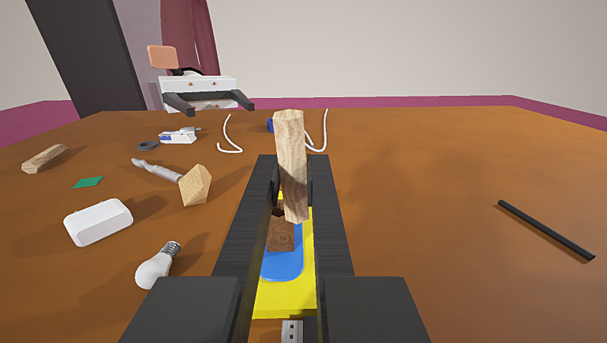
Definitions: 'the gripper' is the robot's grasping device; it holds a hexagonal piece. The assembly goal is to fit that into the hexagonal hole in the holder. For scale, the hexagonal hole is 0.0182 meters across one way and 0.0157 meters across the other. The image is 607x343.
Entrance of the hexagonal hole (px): (279, 208)
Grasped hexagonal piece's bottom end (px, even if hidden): (297, 215)
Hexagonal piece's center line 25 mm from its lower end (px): (294, 183)
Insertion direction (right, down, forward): [0.00, 0.88, 0.48]
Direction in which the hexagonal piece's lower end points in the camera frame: [0.06, 0.86, 0.51]
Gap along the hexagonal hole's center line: 6.4 mm
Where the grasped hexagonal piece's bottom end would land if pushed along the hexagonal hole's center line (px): (297, 223)

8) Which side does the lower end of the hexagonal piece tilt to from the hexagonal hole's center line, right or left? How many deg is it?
Right, 4°

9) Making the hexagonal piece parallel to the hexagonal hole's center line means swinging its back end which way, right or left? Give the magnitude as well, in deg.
Right, 4°

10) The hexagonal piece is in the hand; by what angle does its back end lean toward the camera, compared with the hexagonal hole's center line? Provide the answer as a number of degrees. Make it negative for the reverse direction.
1

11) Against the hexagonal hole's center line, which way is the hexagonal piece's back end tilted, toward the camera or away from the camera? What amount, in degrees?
Toward, 1°

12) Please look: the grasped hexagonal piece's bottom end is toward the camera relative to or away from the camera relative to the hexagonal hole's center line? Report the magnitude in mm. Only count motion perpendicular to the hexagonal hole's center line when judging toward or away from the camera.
Toward, 16.7 mm

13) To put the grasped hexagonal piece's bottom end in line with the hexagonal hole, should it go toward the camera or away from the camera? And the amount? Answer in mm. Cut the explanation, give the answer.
Away, 16.7 mm
